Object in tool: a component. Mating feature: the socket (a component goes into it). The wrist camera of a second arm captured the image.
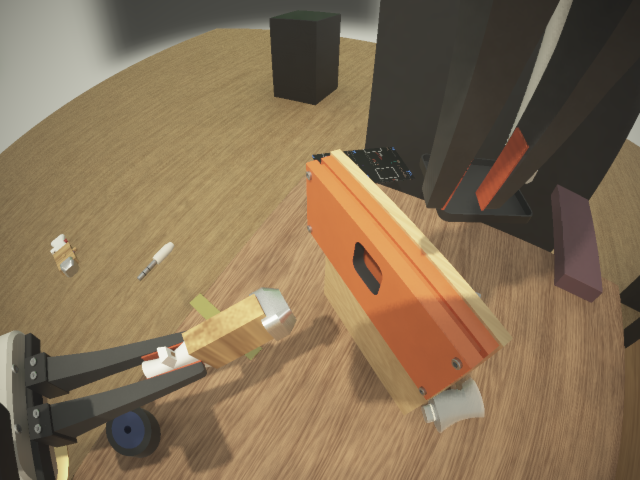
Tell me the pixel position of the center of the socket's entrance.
(366, 269)
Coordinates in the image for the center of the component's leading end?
(287, 304)
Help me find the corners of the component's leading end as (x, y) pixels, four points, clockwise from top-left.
(277, 286), (285, 299), (297, 321), (290, 311)
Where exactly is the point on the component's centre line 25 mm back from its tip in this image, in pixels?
(242, 329)
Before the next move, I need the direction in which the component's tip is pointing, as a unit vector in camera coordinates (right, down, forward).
[0.86, -0.48, 0.16]
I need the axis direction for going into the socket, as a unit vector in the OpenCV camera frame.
[0.88, -0.36, 0.31]
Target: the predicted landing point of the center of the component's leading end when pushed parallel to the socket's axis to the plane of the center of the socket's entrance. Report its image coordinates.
(366, 268)
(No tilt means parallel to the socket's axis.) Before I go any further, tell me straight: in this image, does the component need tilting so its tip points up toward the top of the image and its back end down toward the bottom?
No
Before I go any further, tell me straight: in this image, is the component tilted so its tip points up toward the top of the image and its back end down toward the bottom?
Yes
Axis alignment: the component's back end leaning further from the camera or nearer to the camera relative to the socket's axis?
further
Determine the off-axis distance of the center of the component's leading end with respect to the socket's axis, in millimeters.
0.3
